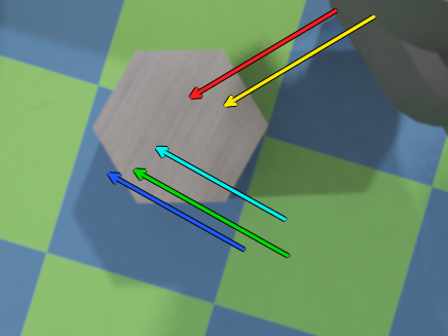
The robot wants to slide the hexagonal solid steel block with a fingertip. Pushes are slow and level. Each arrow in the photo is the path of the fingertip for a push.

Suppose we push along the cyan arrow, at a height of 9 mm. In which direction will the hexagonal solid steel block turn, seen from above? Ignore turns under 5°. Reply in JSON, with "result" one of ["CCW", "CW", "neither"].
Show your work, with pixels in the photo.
The push goes from (284, 219) to (157, 148).
In the photo, it goes mostly left.
The center of mass is at (182, 127).
The push's line passes below the center of mass.
Pushing left, below the center of mass, turns it clockwise.
Answer: {"result": "CW"}
